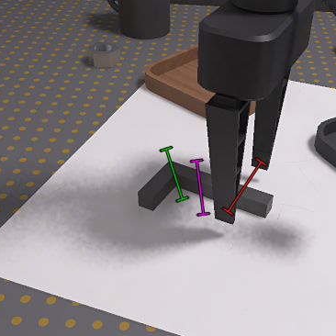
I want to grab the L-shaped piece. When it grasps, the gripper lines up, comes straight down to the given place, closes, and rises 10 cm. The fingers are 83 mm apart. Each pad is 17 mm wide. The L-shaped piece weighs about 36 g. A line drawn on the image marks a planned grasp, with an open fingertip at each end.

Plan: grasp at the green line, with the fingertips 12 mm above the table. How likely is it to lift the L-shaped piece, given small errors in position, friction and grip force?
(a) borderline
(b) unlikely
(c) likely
c
